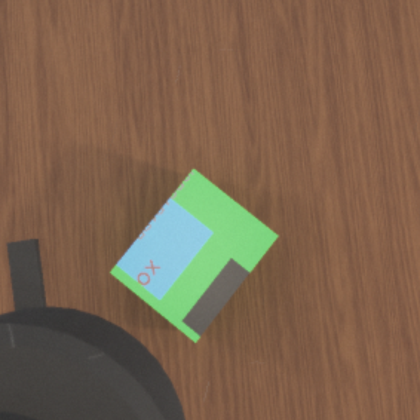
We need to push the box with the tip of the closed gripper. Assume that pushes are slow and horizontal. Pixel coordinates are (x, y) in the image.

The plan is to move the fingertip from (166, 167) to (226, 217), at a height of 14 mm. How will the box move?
It slides, and turns clockwise by about 35° (seen from above).
